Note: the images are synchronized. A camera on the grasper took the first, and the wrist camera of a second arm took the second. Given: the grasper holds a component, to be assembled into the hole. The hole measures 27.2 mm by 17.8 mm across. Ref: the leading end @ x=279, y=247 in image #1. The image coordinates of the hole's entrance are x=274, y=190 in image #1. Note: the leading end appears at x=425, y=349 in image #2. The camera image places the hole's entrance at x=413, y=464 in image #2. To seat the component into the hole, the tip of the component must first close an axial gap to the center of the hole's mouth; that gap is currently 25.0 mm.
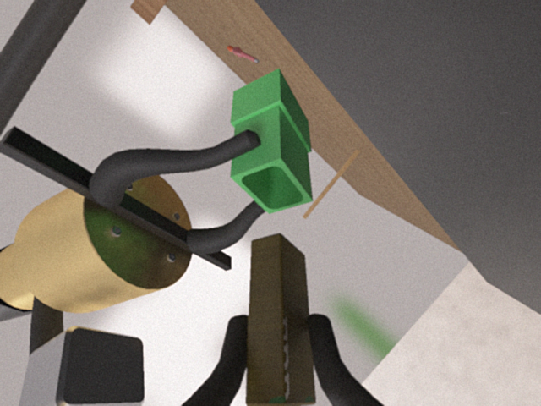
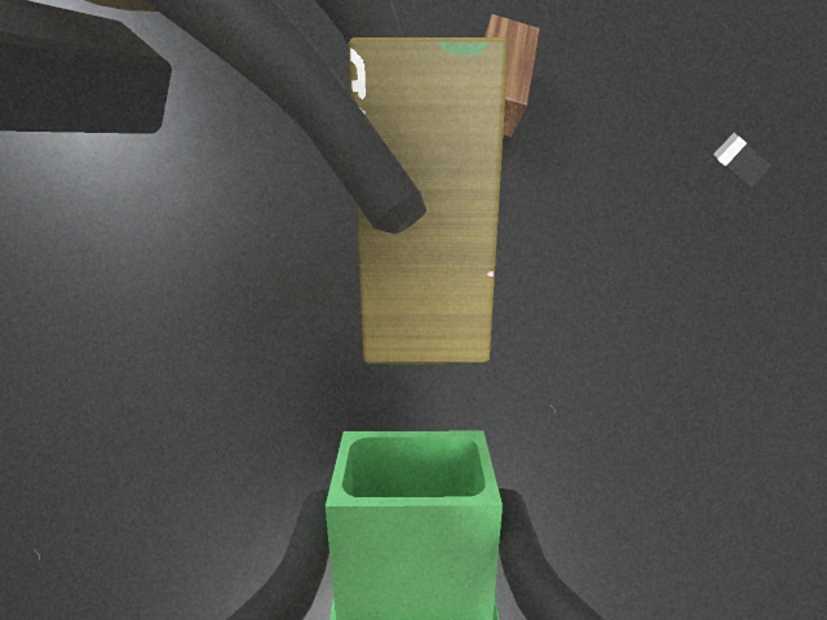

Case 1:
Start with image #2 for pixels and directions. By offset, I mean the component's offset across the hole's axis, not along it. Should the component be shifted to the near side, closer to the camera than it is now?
Yes
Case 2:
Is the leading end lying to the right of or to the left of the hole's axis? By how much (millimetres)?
right, 2.3 mm
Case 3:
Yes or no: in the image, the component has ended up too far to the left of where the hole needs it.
No
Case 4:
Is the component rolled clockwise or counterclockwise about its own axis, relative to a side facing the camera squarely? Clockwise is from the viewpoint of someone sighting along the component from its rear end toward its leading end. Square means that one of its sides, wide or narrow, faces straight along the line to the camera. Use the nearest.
counterclockwise
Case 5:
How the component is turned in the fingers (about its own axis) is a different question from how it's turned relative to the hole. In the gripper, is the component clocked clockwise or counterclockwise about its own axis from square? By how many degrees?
counterclockwise, 27°
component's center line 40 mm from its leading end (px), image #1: x=282, y=371
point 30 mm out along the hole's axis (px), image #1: x=275, y=258
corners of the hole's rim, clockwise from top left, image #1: x=237, y=178, x=278, y=163, x=306, y=200, x=270, y=210
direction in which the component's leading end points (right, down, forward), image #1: [-0.01, -0.83, 0.55]
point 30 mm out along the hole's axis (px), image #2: x=413, y=325
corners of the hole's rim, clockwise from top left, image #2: x=351, y=437, x=475, y=436, x=488, y=496, x=339, y=497
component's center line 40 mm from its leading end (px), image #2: x=426, y=108
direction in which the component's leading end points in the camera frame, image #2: [0.00, 0.94, 0.35]
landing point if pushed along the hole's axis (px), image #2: x=425, y=462
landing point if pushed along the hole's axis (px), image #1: x=278, y=192
